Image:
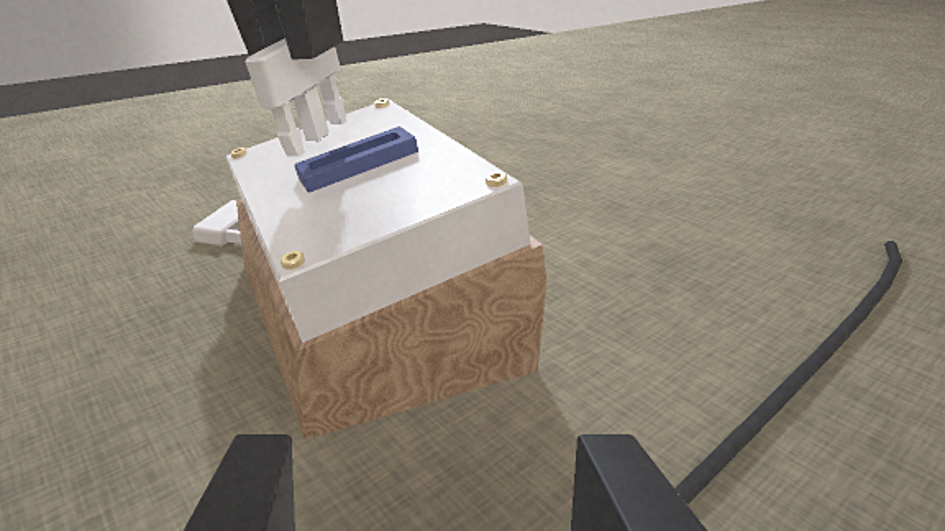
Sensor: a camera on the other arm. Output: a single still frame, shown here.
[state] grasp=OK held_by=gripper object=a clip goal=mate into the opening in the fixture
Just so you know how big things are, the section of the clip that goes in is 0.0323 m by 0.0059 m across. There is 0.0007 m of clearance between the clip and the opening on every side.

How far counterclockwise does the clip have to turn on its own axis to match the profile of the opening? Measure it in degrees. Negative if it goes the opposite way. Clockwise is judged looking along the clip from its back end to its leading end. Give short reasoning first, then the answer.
Across its leading end, its midline runs from x=311, y=137 to x=324, y=138
Matched to the opening, that would run from x=315, y=135 to x=320, y=140
So it's rolled about 37° counterclockwise
Answer: -37
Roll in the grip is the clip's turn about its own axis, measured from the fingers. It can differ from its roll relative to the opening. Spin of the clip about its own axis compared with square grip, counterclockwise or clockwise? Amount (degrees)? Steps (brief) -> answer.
Across its leading end, its midline runs from x=311, y=137 to x=324, y=138
Square in the fingers, that would run from x=311, y=137 to x=324, y=138
So it's rolled about 0°
Answer: 0 degrees
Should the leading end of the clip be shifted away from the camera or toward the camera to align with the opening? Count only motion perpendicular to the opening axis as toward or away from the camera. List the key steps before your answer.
Leading end at x=318, y=137, opening at x=354, y=150
Gap along the axis ≈ 5.6 mm
Pushed straight in, it lands at x=322, y=152
Its miss has a component of 7.1 px away from the camera
Scale that way ≈ 1.06 px/mm
Offset = 7.1 / 1.06 = 6.7 mm
Answer: toward
